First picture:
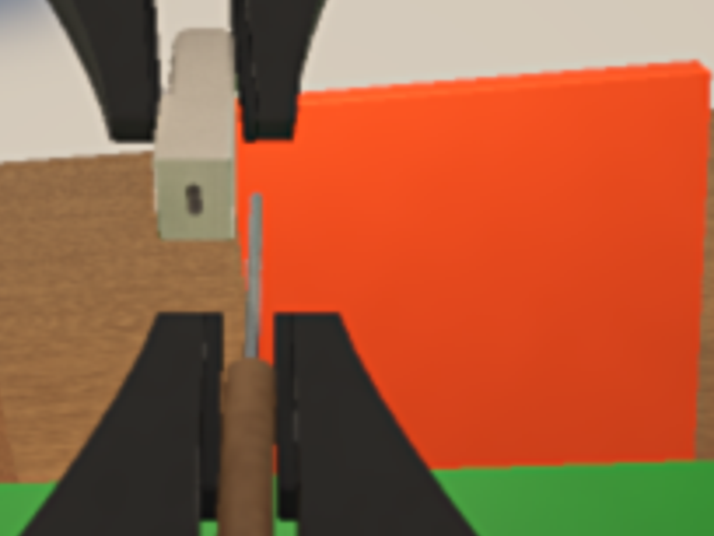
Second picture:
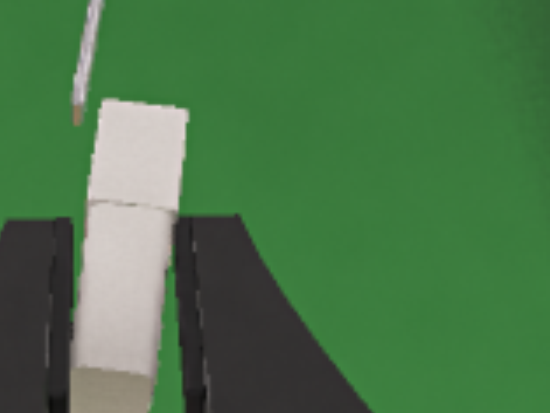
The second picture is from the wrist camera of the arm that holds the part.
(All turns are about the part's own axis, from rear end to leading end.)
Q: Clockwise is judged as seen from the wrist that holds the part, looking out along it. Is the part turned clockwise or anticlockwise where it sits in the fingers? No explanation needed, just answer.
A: clockwise
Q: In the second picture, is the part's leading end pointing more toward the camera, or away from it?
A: away
